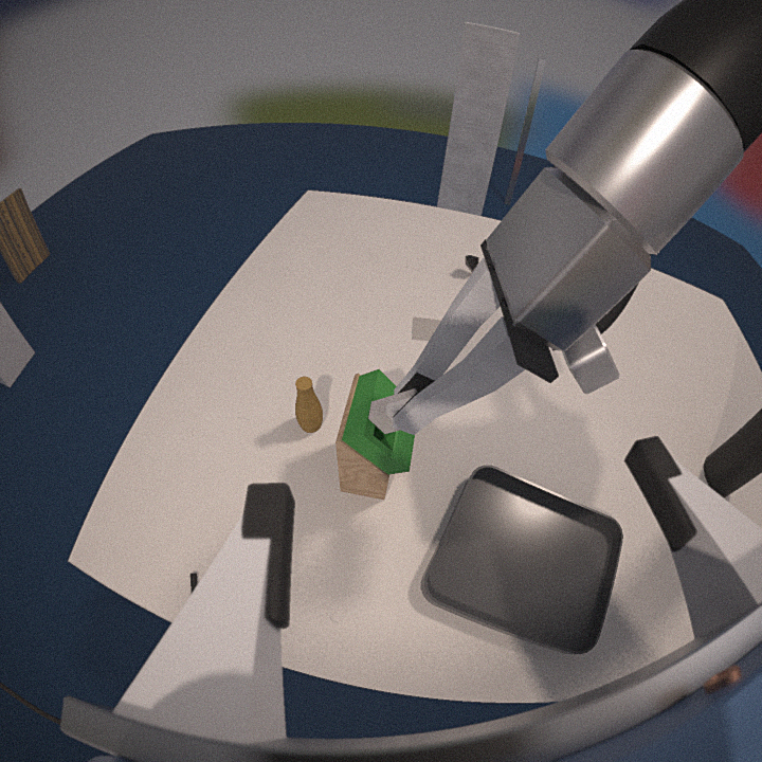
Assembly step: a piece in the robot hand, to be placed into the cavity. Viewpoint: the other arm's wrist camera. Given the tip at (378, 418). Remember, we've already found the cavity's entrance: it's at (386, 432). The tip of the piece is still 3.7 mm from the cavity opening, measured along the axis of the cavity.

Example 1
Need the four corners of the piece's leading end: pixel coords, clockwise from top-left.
(371, 401), (387, 417), (385, 433), (368, 418)

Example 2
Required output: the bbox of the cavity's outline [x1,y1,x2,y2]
[374, 414, 397, 450]

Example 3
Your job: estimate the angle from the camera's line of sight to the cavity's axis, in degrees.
54.9°

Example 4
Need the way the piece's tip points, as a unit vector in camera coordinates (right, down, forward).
[-0.82, 0.28, 0.50]

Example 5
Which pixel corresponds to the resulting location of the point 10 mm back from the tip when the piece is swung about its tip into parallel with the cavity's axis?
(389, 415)

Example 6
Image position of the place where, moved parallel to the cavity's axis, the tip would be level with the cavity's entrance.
(374, 419)

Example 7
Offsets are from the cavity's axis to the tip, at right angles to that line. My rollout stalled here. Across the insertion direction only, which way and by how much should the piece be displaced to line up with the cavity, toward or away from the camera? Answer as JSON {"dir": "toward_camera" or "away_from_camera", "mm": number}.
{"dir": "away_from_camera", "mm": 10}

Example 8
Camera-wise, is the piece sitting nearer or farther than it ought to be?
nearer
